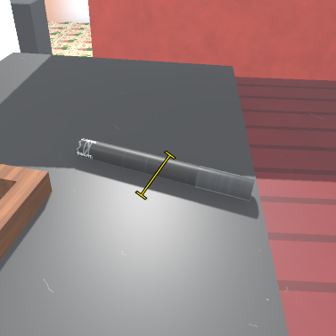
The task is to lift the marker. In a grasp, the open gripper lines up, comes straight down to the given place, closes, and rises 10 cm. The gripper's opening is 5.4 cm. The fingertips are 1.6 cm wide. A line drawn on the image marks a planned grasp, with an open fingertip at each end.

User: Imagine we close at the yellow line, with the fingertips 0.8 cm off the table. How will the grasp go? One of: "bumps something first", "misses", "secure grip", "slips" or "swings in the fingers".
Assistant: secure grip
